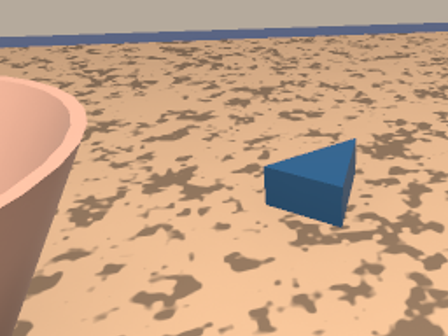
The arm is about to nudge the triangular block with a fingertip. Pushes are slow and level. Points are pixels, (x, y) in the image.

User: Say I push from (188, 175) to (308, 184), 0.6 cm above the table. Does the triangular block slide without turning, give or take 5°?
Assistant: No.
